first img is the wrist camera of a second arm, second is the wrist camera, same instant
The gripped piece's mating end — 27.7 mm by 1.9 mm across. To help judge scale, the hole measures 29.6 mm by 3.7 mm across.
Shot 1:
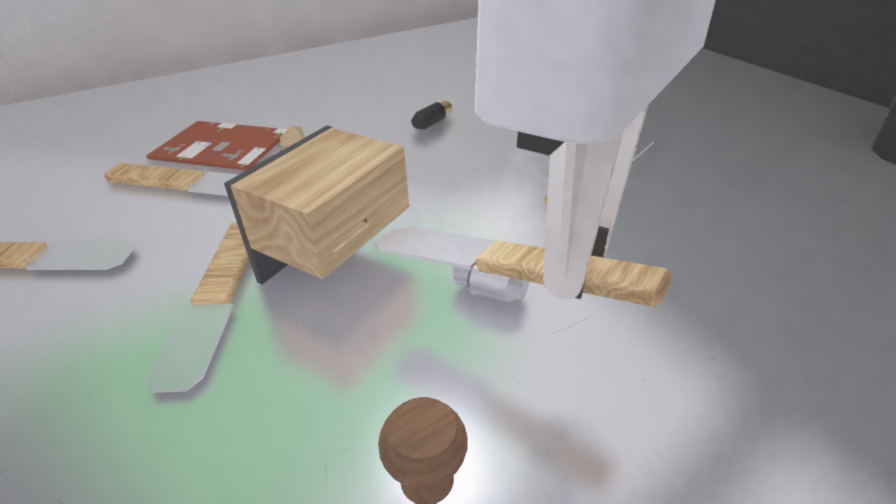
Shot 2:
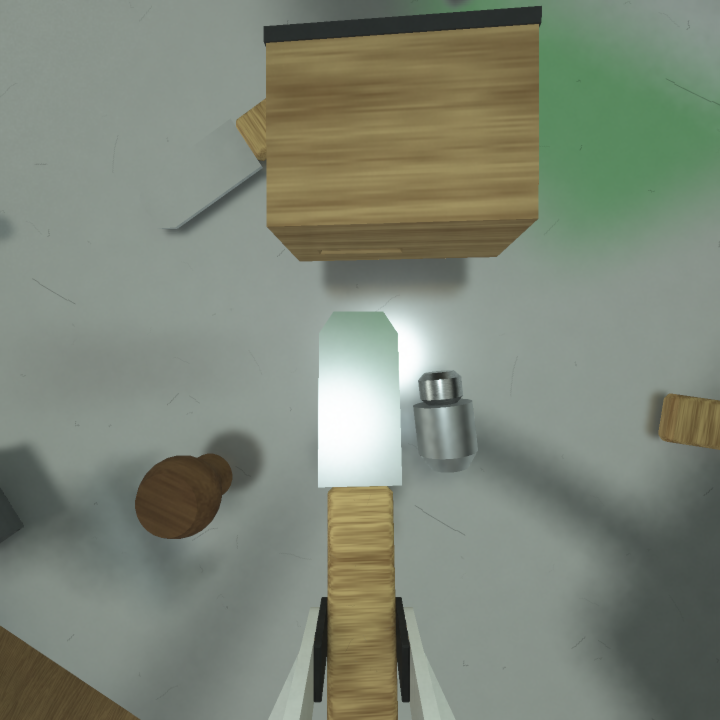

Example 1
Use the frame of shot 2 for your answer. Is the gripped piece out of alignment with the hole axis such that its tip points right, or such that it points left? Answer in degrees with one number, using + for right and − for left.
-0.4
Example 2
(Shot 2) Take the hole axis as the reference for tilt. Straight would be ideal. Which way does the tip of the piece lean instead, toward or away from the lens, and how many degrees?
Away from the lens, 9.3°
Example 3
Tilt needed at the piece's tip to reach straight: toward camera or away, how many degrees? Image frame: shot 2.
Toward, 9.3°
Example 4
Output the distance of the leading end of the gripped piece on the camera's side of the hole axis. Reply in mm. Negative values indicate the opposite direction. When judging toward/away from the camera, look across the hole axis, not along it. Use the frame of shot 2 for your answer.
7
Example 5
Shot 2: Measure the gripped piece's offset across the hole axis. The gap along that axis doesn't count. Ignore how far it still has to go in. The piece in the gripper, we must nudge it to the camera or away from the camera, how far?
Away from the camera, 7 mm.
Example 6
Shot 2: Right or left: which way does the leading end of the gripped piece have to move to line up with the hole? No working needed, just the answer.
Right
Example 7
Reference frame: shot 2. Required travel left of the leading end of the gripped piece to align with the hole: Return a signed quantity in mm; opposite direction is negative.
-1
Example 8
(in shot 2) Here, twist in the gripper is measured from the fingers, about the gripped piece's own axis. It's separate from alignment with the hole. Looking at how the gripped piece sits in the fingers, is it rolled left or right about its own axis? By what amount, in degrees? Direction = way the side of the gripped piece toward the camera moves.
Right, 3.8°
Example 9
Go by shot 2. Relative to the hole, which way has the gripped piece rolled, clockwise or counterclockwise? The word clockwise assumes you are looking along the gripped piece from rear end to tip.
Clockwise
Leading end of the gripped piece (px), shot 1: [384, 236]
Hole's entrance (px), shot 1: [351, 234]
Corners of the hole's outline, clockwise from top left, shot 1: [332, 245], [367, 218], [368, 223], [333, 251]
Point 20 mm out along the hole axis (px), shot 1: [380, 245]
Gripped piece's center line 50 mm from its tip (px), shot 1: [467, 251]
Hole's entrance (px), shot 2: [360, 251]
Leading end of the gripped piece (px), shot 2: [358, 311]
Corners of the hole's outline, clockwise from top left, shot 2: [320, 250], [400, 248], [399, 251], [322, 253]
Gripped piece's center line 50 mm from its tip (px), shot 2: [359, 456]
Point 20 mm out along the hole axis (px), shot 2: [360, 304]
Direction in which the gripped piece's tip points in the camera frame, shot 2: [-0.01, -0.99, 0.15]
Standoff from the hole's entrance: 23 mm
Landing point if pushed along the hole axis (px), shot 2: [358, 245]
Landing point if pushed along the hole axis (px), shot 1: [349, 223]
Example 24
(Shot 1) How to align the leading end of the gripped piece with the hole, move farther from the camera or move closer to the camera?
Farther
